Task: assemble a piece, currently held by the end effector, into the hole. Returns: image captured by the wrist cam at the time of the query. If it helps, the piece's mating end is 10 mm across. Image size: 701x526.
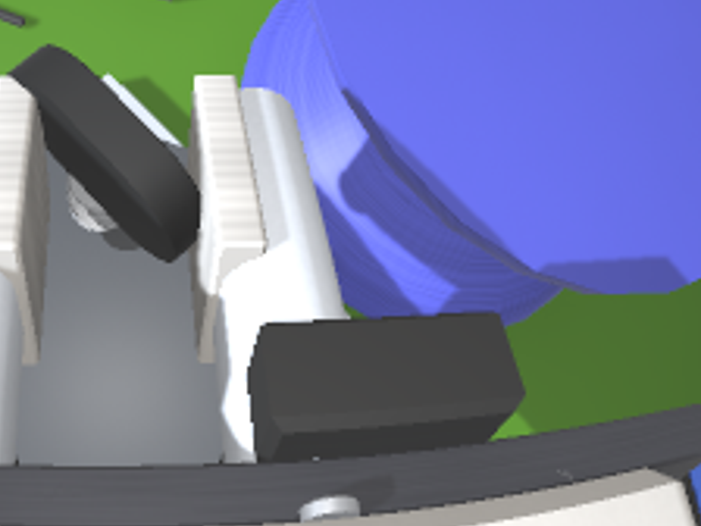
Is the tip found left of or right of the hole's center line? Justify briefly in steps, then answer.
Tip at (99, 201), hole at (126, 224)
Gap along the axis ≈ 25.6 mm
Pushed straight in, it lands at (103, 235)
Its miss has a component of 23.6 px left
Scale that way ≈ 5.28 px/mm
Offset = 23.6 / 5.28 = 4.5 mm
So: left
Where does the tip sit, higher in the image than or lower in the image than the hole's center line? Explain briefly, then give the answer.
Tip at (99, 201), hole at (126, 224)
Gap along the axis ≈ 25.6 mm
Pushed straight in, it lands at (103, 235)
Its miss has a component of 11.8 px down in the image
Scale that way ≈ 5.16 px/mm
Offset = 11.8 / 5.16 = 2.3 mm
So: lower
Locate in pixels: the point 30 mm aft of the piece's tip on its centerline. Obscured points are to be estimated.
(107, 135)
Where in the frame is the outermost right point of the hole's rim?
(154, 223)
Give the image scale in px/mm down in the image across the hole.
5.1
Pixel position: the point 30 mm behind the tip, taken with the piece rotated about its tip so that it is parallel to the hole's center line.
(93, 135)
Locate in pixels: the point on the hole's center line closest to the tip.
(128, 187)
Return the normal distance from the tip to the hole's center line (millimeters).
5.0 mm
